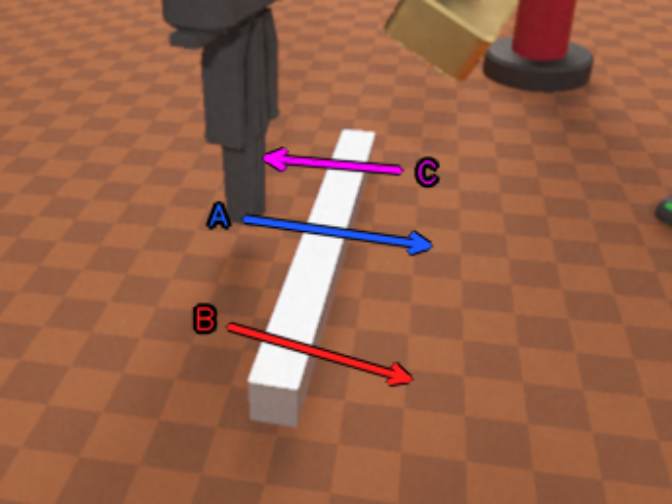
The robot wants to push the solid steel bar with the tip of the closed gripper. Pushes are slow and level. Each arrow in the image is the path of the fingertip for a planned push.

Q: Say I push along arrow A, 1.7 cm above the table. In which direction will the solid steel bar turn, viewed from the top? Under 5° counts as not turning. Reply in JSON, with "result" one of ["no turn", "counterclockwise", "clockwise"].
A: {"result": "clockwise"}
